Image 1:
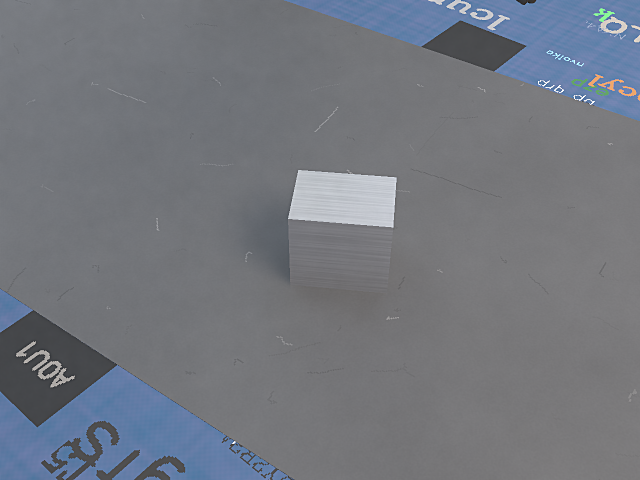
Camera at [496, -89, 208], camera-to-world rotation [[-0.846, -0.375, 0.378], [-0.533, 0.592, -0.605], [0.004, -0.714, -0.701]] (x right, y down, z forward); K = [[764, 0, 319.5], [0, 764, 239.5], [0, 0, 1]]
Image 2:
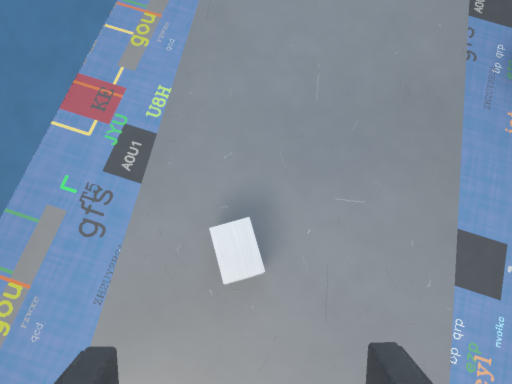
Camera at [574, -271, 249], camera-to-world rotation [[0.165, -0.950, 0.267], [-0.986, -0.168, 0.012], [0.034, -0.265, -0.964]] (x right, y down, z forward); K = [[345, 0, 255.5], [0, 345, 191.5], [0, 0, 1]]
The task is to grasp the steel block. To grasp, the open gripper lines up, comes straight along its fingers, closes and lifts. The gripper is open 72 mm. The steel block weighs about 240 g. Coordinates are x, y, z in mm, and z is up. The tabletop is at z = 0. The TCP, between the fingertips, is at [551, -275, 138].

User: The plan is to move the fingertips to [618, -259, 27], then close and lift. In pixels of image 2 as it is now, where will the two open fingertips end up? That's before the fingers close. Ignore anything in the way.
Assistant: [182, 215] and [292, 215]

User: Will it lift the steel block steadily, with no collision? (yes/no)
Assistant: yes
